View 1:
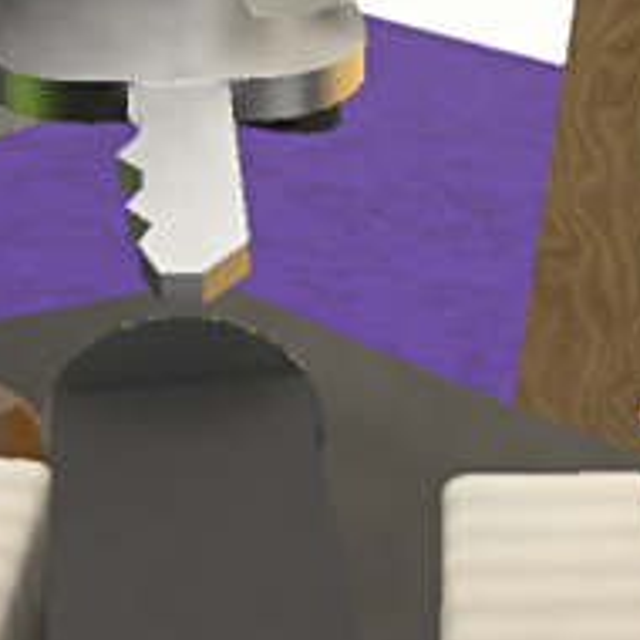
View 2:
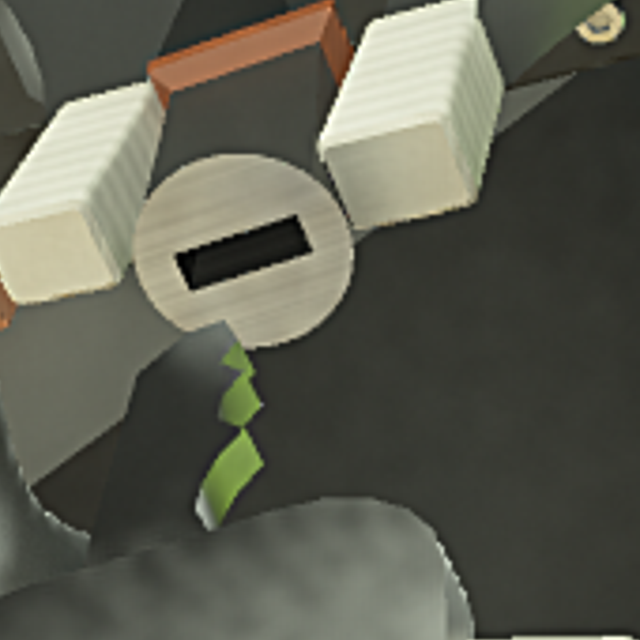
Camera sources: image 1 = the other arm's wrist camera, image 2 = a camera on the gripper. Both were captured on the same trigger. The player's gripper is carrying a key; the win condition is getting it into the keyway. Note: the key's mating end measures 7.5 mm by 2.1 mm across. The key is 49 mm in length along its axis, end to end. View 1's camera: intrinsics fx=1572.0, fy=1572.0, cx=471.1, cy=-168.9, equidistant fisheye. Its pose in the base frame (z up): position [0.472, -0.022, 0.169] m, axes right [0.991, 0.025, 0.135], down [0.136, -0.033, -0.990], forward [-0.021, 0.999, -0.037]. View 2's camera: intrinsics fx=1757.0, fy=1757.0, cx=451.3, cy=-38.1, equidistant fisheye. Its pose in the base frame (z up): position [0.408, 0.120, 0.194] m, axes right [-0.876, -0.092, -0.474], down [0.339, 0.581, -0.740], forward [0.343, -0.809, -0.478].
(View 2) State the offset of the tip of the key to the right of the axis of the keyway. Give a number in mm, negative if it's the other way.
-1.0
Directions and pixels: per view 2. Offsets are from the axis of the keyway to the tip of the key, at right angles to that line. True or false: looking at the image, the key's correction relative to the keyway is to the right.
True
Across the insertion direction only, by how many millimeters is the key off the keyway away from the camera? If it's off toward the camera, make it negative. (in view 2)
-0.6 mm
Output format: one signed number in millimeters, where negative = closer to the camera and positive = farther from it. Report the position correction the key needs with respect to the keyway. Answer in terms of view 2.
0.6
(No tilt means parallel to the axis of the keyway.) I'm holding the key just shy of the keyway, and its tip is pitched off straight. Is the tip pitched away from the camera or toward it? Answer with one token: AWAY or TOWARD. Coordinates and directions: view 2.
AWAY
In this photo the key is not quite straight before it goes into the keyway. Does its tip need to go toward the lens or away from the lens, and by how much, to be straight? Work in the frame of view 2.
Toward the lens, 2.2°
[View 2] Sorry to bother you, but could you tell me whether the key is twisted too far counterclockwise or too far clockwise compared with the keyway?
Counterclockwise
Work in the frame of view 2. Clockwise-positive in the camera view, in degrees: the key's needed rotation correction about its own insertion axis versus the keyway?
2.2°
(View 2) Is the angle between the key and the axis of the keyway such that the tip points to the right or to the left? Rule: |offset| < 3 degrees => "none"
none
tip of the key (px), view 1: (182,289)
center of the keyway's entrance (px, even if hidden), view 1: (183,435)
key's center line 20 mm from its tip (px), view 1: (173,114)
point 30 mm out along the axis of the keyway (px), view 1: (161,156)
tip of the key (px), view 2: (213,341)
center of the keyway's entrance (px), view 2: (242,253)
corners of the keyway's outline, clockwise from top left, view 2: (172,254), (296,213), (314,252), (190,292)
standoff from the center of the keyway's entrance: 11.7 mm
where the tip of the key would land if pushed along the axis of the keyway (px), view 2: (227,242)
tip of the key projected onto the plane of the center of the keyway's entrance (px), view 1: (194,416)
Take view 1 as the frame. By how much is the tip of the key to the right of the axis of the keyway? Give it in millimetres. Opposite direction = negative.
0.6
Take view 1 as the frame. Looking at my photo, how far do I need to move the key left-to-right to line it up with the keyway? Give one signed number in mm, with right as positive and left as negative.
-0.6 mm
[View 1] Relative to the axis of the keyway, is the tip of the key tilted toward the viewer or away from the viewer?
away
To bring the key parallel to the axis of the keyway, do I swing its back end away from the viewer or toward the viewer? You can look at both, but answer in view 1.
away
